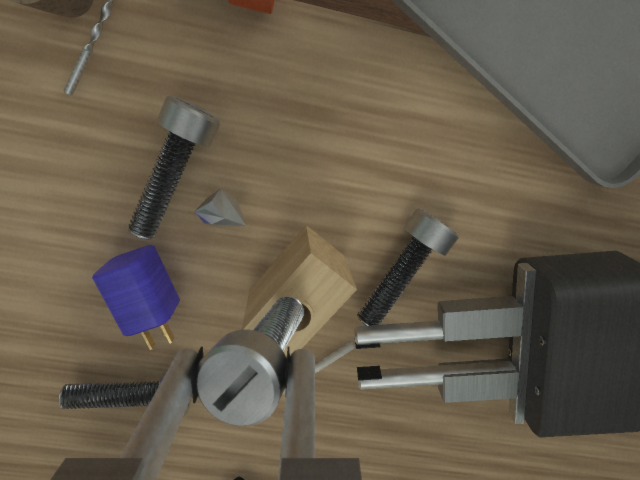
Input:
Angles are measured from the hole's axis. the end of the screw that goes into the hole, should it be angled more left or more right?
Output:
left

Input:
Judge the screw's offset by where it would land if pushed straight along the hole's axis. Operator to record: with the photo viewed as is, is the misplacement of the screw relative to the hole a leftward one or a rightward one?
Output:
Leftward

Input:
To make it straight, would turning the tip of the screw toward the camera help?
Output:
Yes

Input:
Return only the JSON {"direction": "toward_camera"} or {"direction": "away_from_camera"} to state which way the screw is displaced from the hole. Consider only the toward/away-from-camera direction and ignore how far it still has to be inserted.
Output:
{"direction": "toward_camera"}
